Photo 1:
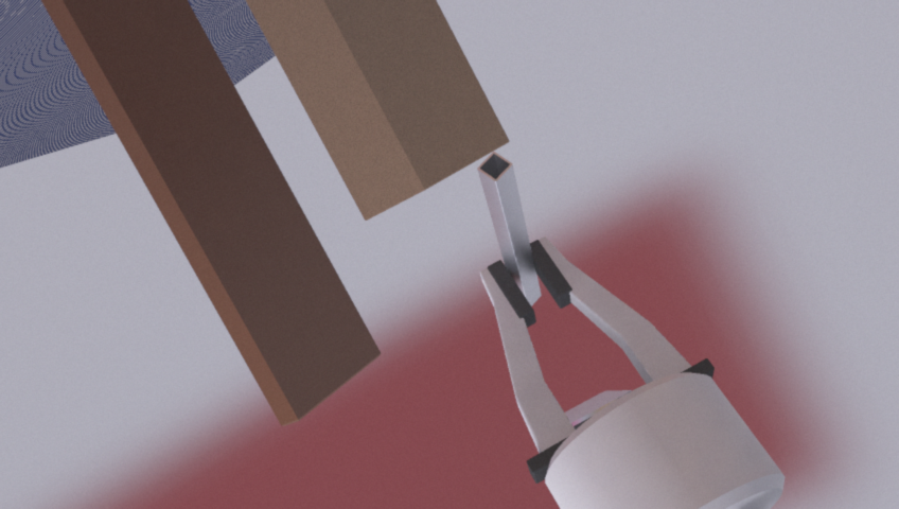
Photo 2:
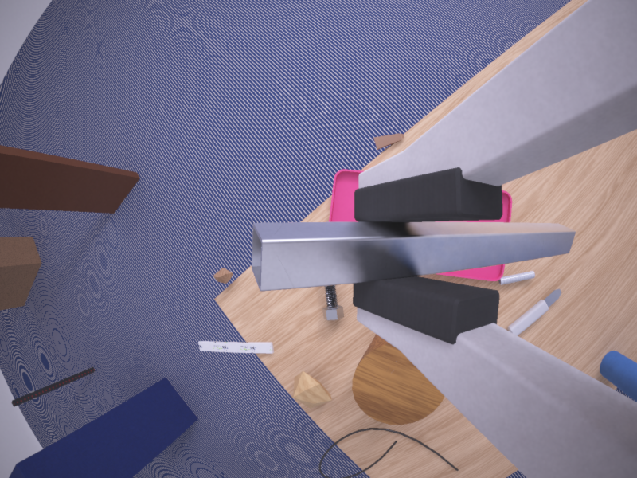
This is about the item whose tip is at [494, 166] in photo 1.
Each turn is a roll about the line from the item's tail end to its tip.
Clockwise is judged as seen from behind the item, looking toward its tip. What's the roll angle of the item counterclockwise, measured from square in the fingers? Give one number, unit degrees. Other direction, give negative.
-19.6
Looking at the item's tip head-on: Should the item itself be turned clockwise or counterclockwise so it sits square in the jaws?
clockwise
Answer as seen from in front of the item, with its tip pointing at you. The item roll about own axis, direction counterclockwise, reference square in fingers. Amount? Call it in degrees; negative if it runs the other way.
+19.6
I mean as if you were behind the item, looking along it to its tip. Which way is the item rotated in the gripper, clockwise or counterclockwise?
clockwise
